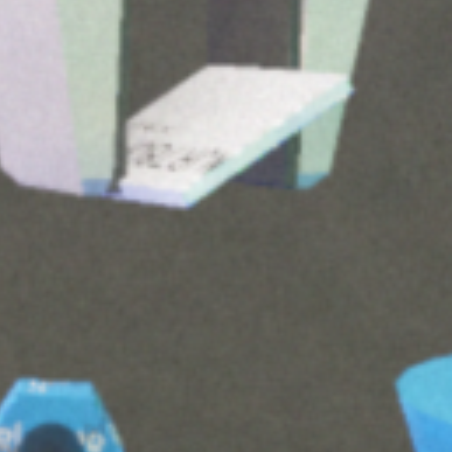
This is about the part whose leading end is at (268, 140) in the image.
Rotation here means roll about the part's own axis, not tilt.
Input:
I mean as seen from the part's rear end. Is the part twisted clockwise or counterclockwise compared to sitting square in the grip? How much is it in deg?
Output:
31 degrees clockwise

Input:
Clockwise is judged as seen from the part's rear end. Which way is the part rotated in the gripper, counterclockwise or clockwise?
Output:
clockwise

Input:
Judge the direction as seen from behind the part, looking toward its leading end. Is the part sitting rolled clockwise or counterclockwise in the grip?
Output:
clockwise

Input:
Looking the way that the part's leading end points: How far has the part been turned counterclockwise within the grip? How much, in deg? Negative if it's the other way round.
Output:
-31
